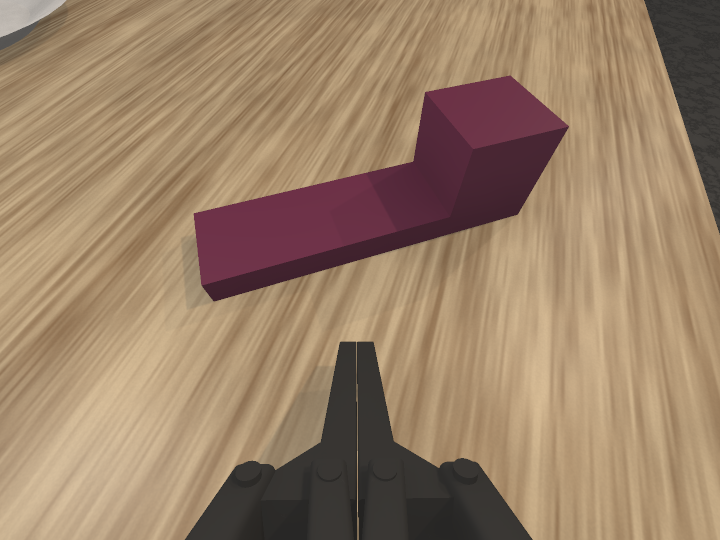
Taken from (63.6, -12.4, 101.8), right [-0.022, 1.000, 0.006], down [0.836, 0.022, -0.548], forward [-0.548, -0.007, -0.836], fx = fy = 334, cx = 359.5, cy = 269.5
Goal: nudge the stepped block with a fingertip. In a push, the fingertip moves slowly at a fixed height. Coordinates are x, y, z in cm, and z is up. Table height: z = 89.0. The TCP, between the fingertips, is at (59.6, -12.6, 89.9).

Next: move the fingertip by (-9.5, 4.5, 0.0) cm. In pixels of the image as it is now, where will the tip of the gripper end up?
(448, 178)

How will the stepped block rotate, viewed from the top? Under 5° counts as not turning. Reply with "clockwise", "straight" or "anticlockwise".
anticlockwise

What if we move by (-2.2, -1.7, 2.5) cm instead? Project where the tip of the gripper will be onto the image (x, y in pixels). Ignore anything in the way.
(306, 267)

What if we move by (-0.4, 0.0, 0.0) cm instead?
(357, 345)

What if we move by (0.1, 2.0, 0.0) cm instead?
(412, 360)

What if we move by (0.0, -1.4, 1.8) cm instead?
(313, 337)
